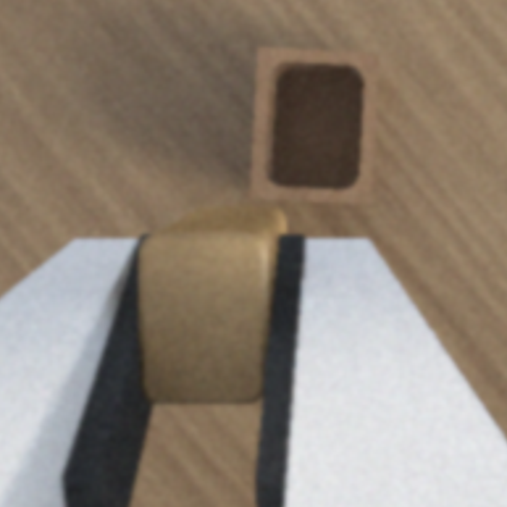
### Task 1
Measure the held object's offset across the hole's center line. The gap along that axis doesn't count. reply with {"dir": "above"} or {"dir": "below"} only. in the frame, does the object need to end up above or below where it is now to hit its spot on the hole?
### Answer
{"dir": "above"}

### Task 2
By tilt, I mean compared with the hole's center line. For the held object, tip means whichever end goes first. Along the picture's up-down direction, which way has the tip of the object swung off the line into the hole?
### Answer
Upward

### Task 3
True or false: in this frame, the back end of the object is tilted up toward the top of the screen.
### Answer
False

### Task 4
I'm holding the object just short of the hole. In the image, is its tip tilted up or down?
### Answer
Up

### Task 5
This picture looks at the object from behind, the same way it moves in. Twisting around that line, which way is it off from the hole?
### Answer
Counterclockwise.

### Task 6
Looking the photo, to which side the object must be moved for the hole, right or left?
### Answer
Right

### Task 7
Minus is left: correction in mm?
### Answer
7.3 mm
